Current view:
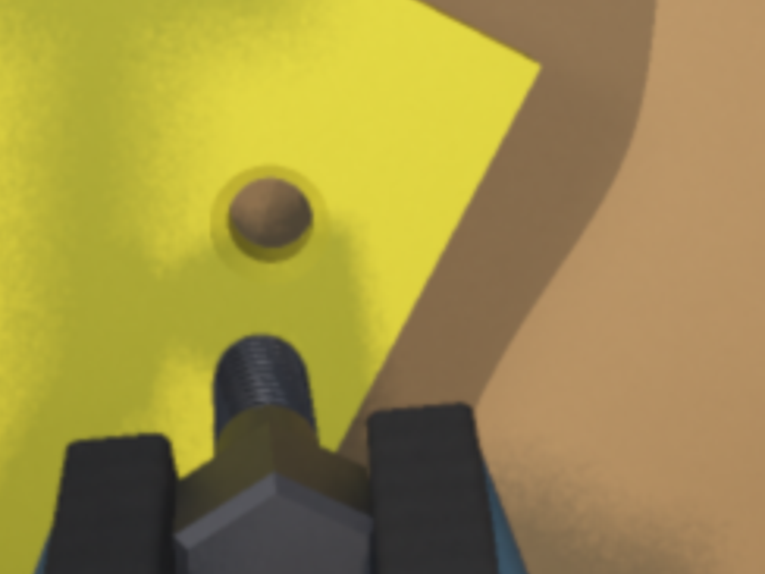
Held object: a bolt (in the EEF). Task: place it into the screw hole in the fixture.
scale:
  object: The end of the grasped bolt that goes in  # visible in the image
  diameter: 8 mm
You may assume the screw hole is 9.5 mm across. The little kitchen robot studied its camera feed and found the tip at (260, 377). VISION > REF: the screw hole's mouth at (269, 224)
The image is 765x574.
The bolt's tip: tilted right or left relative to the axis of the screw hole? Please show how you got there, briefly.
Tip at (260, 377)
20 mm back along its center line: (272, 505)
If it were straight, that would be at (248, 489)
The difference has a component of 25.9 px right
At about 14.84 px/mm, that's 25.9 / 14.84 = 1.7 mm
Its rear end leans asin(1.7 / 20) = 5° that way, so its tip points left
=> Left

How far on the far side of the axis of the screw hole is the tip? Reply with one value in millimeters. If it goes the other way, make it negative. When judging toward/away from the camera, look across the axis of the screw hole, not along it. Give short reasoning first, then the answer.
Tip at (260, 377), screw hole at (269, 224)
Gap along the axis ≈ 37.3 mm
Pushed straight in, it lands at (274, 248)
Its miss has a component of 22.5 px to the far side
Scale that way ≈ 9.14 px/mm
Offset = 22.5 / 9.14 = 2.5 mm
=> 2.5

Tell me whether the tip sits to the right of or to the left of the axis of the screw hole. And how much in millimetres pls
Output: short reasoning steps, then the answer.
Tip at (260, 377), screw hole at (269, 224)
Gap along the axis ≈ 37.3 mm
Pushed straight in, it lands at (274, 248)
Its miss has a component of 7.0 px right
Scale that way ≈ 9.26 px/mm
Offset = 7.0 / 9.26 = 0.8 mm
=> Right, 0.8 mm

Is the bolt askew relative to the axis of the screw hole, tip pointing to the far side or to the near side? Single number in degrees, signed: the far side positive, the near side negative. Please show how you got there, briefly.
If it were straight, the bolt would be seen about 21° from end-on
It's seen about 24° from end-on
Its rear end leans 24 - 21 = 3° to the far side, so its tip points to the near side
=> -3

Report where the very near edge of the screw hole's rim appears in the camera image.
(274, 181)

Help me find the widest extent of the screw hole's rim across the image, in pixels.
87 px

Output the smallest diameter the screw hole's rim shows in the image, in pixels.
86 px

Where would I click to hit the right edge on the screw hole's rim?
(313, 230)

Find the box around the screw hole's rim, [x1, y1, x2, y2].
[226, 181, 313, 267]
